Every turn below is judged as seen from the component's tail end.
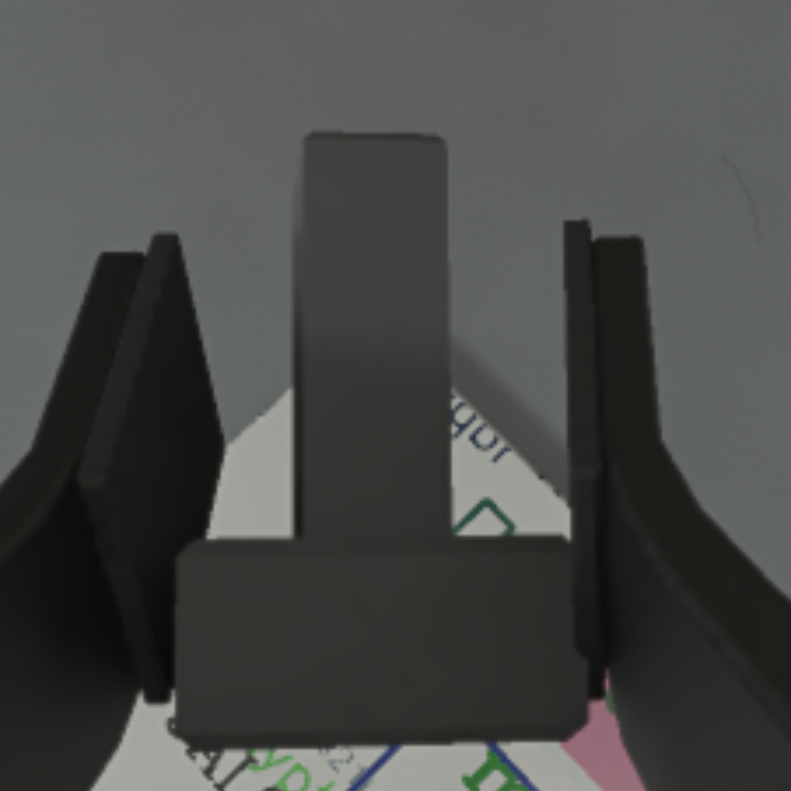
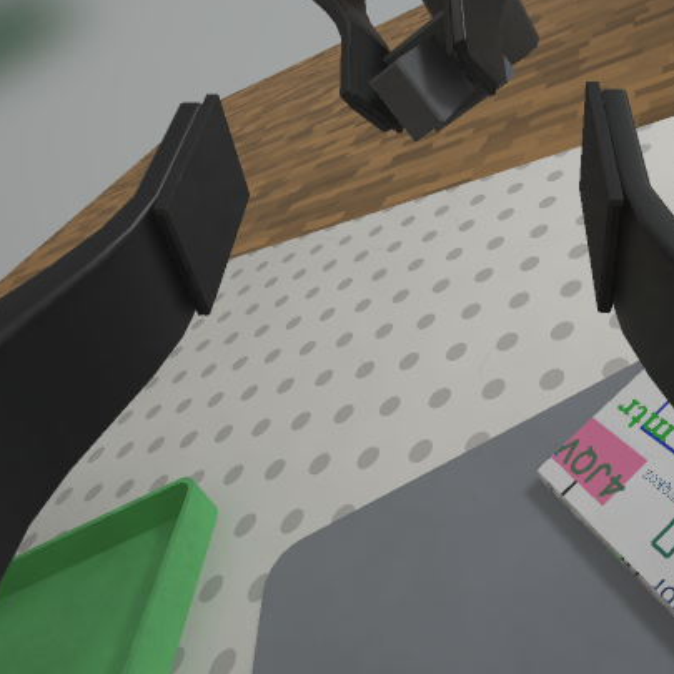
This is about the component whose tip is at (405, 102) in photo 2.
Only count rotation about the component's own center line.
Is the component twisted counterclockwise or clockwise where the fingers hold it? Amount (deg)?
13° clockwise
